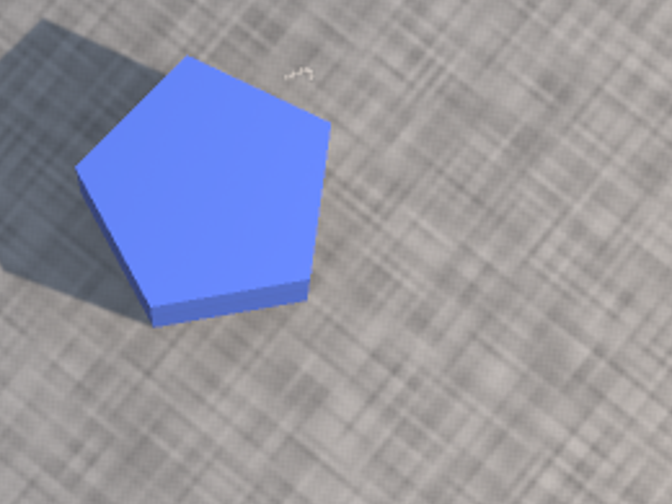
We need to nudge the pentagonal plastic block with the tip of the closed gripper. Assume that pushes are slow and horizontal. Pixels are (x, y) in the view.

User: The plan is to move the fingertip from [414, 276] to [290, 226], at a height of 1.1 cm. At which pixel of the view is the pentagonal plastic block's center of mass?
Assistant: [211, 198]

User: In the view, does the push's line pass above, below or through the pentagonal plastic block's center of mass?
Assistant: Through it

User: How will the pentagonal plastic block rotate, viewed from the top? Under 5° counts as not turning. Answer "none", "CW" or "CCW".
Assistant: none
